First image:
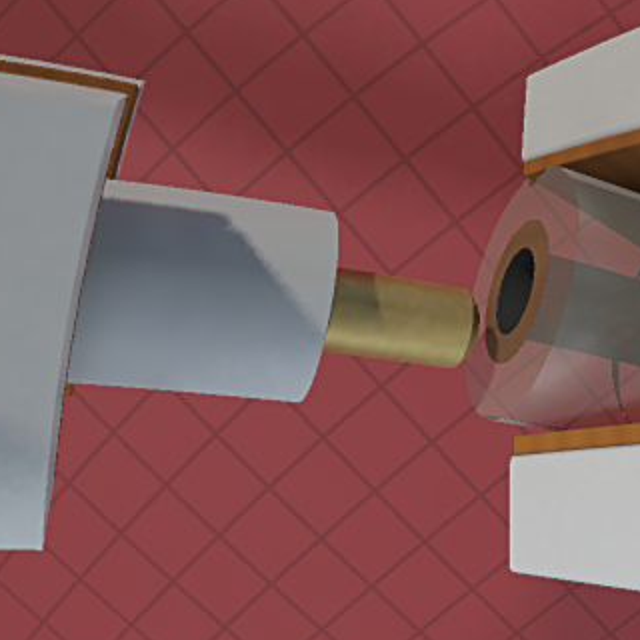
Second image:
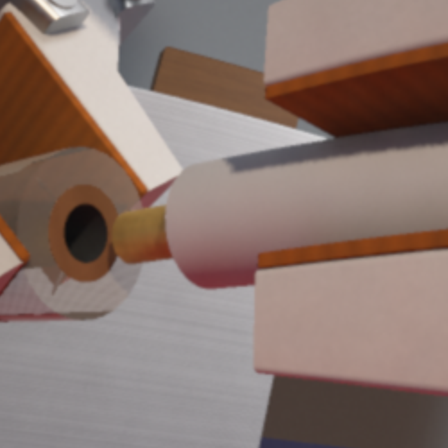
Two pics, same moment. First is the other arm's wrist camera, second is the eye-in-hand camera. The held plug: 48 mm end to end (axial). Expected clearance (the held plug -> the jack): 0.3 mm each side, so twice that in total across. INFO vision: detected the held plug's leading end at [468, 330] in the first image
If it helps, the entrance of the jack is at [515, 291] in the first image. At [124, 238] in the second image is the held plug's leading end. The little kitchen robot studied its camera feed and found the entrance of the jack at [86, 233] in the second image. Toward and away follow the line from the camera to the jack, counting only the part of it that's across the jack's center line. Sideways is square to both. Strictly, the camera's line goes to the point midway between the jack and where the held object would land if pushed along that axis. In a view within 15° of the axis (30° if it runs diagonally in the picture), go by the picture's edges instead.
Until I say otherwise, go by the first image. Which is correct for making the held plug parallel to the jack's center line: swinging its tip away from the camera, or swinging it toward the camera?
toward
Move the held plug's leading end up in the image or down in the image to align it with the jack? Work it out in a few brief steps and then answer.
Tip at [468, 330], jack at [515, 291]
Gap along the axis ≈ 2.3 mm
Pushed straight in, it lands at [498, 337]
Its miss has a component of 48.5 px down in the image
Scale that way ≈ 14.52 px/mm
Offset = 48.5 / 14.52 = 3.3 mm
Answer: up
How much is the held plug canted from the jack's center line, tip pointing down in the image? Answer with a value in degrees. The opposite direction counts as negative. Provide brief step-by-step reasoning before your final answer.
Tip at [468, 330]
20 mm back along its center line: [174, 289]
If it were straight, that would be at [176, 276]
The difference has a component of 12.4 px down in the image
At about 16.36 px/mm, that's 12.4 / 16.36 = 0.8 mm
Its back end leans asin(0.8 / 20) = 2° that way, so its tip points up in the image
Answer: -2
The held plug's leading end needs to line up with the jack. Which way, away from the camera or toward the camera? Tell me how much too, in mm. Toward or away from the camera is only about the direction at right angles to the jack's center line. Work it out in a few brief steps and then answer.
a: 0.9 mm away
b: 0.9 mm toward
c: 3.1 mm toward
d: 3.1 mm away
The first image: tip at [468, 330], jack at [515, 291]
The second image: tip at [124, 238], jack at [86, 233]
Let g be the gap along the axis, d the offset away from the first image's camera, and s the offset downward in the first image
s ≈ 3.3 mm
In the first image it looks 2.4 mm out along the axis: 0.94 g + 0.35 d - 0.01 s = 2.4
In the second image it looks 1.1 mm across the axis (down is positive): 1.0 d + 0.07 s = 1.1
Solving: g = 2.3 mm, d = 0.9 mm
Answer: b
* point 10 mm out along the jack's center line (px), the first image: [374, 258]
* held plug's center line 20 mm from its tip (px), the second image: [286, 215]
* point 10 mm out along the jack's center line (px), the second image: [155, 225]
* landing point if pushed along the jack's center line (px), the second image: [109, 240]
